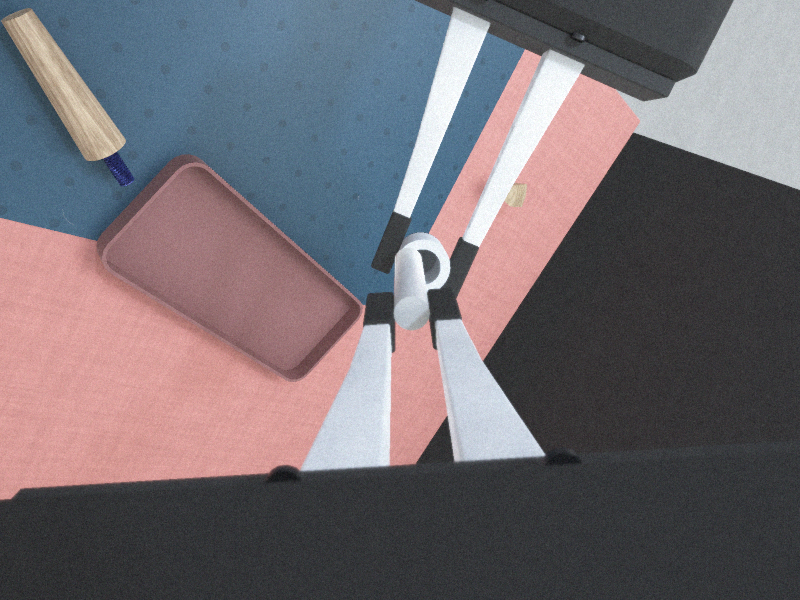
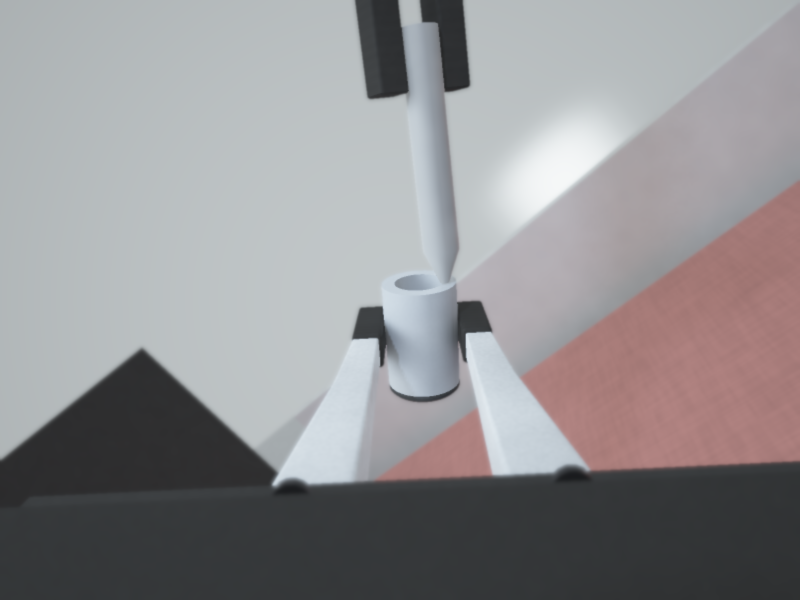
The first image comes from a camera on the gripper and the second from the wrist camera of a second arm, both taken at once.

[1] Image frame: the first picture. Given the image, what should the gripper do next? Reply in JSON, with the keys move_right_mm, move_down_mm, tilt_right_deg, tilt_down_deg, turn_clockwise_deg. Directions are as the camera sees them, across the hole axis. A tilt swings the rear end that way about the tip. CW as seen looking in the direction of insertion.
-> {"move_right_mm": 5.4, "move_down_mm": 4.6, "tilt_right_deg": -1, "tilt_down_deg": -7, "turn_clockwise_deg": 0}
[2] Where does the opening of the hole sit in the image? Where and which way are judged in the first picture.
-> [422, 267]
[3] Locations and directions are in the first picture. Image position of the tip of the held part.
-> [407, 254]
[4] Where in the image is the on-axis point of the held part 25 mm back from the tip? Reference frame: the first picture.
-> [409, 274]
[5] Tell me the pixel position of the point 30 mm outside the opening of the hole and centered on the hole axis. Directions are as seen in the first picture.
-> [425, 281]
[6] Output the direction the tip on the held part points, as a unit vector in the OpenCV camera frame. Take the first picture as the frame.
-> [0.00, -0.32, 0.95]
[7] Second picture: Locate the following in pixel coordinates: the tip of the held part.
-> [444, 282]
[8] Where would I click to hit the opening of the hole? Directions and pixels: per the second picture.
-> [418, 282]
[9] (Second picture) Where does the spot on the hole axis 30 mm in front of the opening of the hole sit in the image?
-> [412, 167]
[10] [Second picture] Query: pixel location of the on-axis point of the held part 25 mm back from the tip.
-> [434, 185]
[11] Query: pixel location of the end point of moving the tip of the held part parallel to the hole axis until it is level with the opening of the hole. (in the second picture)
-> [444, 283]
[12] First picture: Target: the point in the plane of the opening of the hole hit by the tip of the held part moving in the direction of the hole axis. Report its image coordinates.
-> [407, 254]
